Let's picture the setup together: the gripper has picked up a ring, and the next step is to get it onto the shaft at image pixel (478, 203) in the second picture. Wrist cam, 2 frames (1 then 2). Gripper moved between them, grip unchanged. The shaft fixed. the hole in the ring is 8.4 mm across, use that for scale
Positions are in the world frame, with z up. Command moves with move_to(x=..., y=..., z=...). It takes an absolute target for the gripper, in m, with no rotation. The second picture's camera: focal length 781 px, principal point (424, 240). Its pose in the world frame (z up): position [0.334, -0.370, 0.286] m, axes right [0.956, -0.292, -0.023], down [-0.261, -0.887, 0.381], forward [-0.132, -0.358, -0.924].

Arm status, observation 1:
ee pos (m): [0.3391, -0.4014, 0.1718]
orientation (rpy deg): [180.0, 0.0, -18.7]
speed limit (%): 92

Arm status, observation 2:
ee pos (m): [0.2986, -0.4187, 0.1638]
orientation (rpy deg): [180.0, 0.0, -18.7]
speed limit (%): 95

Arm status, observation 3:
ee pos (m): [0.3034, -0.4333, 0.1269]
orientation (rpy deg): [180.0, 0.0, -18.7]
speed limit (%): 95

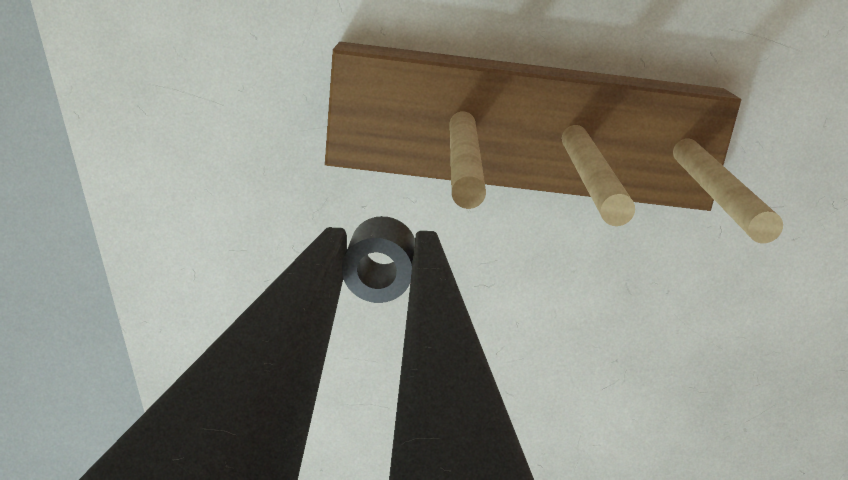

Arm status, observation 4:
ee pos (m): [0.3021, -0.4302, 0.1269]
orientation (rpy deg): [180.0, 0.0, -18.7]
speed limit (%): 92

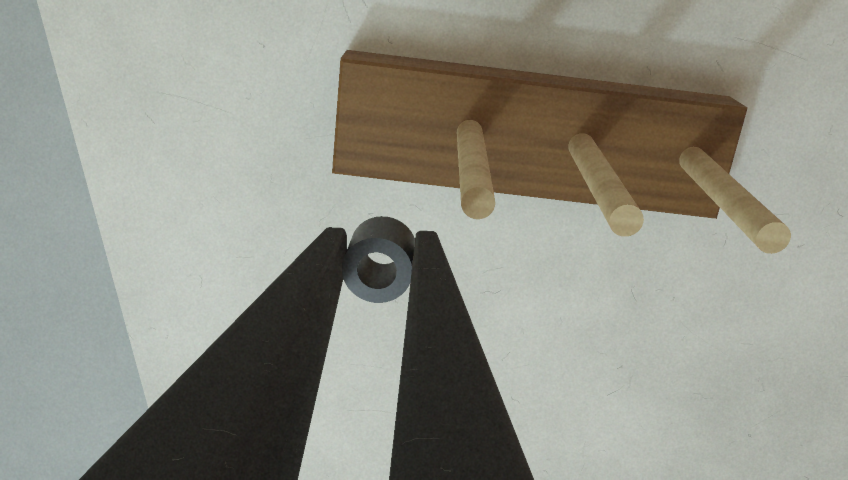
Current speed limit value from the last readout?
92%
